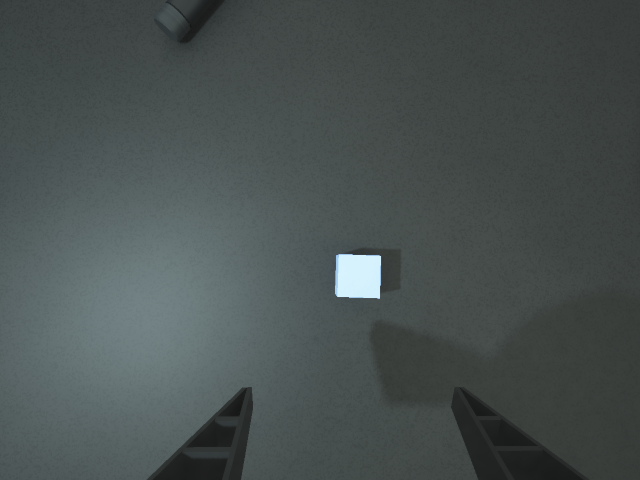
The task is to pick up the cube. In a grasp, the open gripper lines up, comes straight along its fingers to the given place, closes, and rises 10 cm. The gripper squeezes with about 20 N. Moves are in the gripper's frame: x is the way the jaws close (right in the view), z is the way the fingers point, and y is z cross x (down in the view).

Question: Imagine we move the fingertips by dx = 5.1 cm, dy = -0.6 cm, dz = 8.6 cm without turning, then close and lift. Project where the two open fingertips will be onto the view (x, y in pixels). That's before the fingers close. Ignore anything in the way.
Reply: (363, 276) and (490, 277)

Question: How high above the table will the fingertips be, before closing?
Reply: 1.4 cm

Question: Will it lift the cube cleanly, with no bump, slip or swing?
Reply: No.

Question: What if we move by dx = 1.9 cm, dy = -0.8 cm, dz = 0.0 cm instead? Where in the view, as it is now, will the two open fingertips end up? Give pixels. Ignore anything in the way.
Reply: (304, 380) and (507, 380)

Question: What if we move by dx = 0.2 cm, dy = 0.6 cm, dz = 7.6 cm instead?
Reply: (276, 303) and (407, 303)
